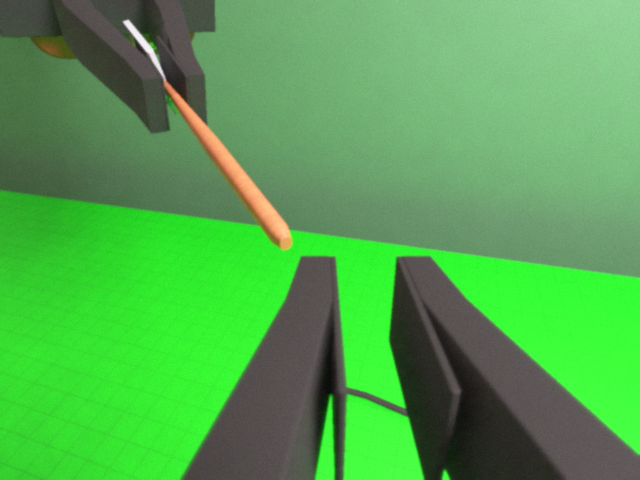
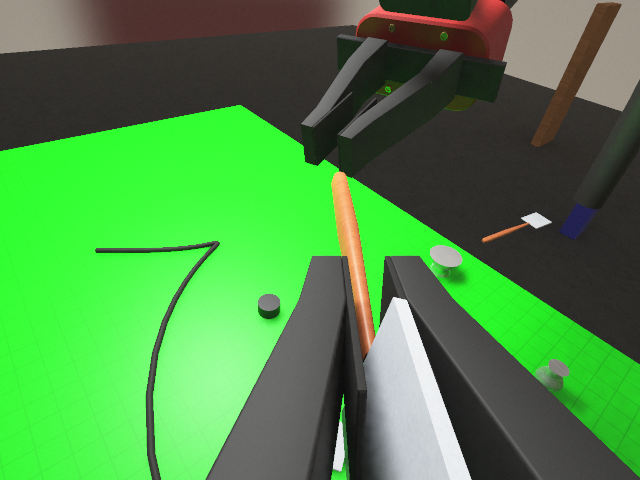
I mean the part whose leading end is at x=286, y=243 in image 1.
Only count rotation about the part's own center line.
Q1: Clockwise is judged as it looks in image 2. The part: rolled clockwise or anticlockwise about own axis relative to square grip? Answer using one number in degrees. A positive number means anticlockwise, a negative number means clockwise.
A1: -16

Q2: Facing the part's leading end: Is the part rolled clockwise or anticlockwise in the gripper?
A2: Anticlockwise
